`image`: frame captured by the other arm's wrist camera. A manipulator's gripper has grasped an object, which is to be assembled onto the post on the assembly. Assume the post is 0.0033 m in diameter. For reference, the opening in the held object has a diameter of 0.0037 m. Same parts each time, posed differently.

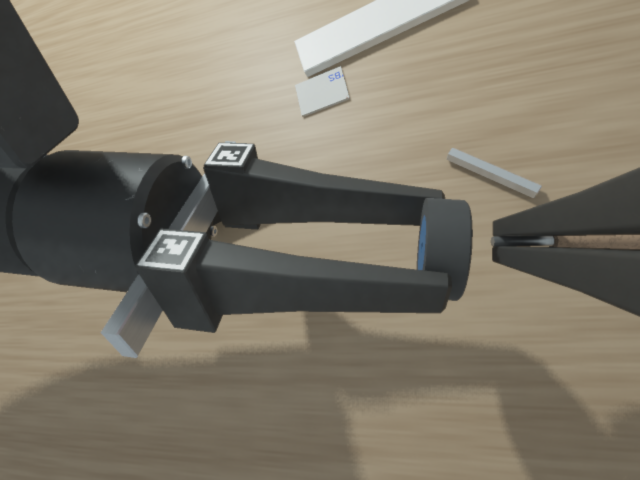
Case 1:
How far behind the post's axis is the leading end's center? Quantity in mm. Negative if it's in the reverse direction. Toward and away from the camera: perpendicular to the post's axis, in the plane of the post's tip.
3.7

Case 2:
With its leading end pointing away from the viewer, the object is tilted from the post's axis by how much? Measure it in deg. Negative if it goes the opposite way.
-5

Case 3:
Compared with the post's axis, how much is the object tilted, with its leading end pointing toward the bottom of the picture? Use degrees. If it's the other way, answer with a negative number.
5

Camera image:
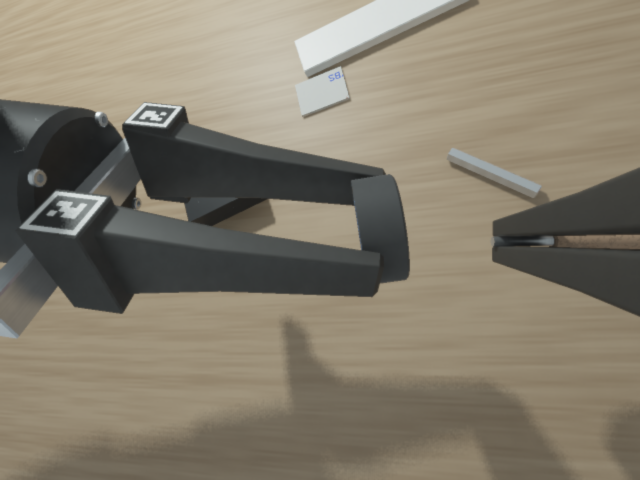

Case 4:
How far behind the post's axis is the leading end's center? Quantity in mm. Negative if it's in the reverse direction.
-5.3

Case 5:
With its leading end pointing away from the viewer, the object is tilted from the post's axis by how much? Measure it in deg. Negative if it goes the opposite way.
-1

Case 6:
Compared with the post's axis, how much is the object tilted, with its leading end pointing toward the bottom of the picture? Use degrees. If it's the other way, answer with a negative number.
-8

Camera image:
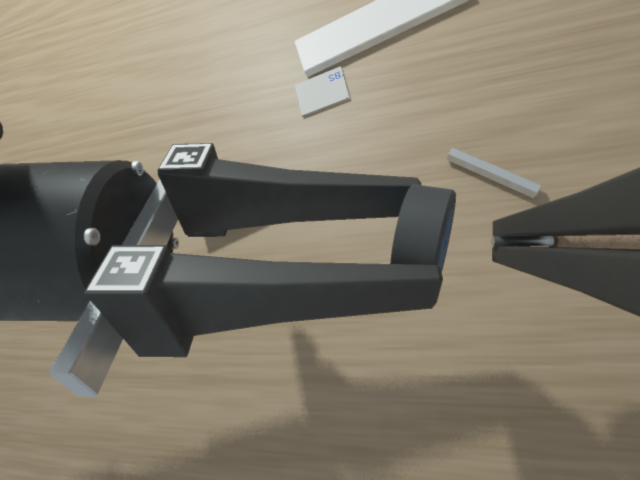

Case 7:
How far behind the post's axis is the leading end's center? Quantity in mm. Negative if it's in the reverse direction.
-5.5

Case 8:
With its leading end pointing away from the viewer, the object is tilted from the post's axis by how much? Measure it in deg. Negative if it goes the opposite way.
-18

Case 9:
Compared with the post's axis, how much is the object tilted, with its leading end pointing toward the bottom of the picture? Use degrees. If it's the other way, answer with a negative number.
12

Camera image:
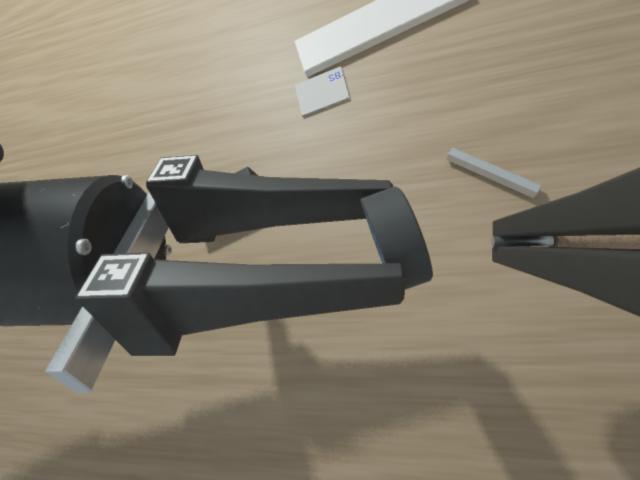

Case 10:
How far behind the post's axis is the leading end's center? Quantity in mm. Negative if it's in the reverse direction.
2.9

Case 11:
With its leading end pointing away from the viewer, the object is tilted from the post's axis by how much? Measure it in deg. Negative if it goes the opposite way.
-1

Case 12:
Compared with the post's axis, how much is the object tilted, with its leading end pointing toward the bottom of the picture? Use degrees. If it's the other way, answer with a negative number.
-19

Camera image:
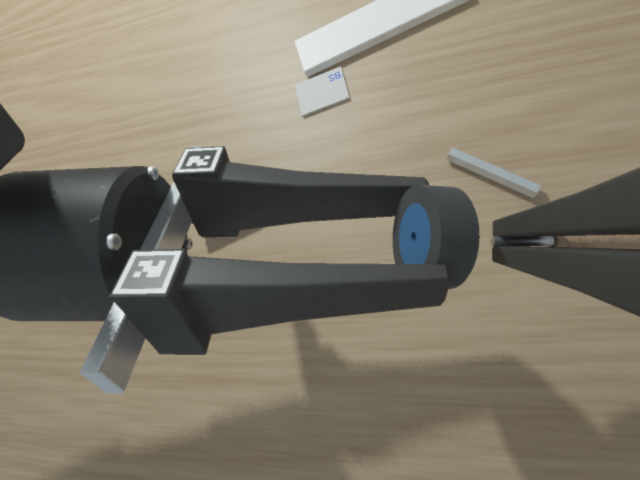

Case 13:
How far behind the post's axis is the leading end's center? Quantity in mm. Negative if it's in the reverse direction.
2.4

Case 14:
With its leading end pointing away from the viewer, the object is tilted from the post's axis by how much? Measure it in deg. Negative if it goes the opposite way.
17

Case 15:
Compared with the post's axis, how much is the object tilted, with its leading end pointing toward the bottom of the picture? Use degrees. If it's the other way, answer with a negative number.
2

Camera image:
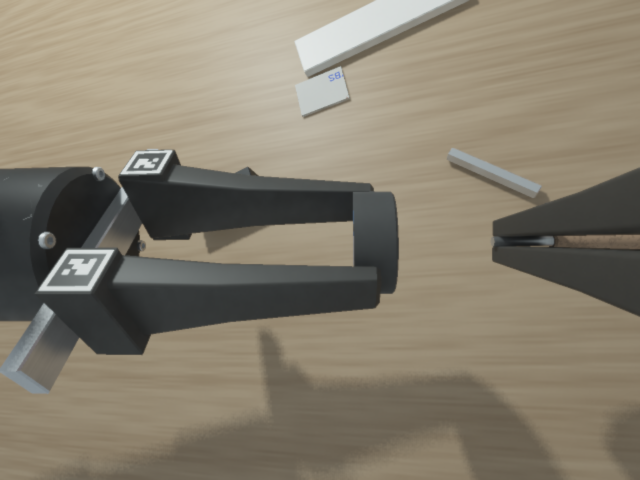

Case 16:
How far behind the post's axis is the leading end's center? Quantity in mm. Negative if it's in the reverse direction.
0.0

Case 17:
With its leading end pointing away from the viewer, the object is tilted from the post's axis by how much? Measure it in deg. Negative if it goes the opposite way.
0

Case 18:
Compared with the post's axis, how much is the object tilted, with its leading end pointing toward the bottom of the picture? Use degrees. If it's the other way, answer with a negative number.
0
